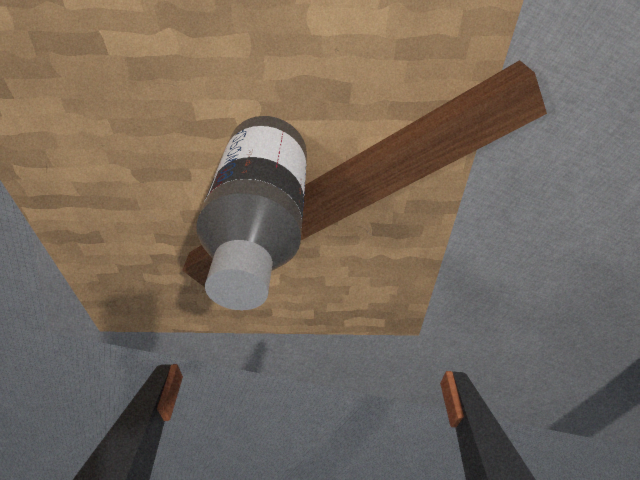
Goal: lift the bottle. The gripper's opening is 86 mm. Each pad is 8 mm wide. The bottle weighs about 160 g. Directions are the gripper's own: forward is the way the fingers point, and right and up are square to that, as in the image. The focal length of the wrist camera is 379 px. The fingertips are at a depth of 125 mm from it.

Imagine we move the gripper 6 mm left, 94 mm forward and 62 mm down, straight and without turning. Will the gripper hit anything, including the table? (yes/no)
no

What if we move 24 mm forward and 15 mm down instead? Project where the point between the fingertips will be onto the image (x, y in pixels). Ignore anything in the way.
(313, 337)

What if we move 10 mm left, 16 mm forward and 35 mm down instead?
(289, 380)

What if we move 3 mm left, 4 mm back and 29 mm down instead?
(303, 423)

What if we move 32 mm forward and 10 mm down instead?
(314, 314)

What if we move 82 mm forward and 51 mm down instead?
(314, 287)

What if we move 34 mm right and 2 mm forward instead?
(413, 370)

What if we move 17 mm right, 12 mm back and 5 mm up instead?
(369, 402)

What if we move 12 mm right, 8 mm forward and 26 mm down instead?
(343, 389)
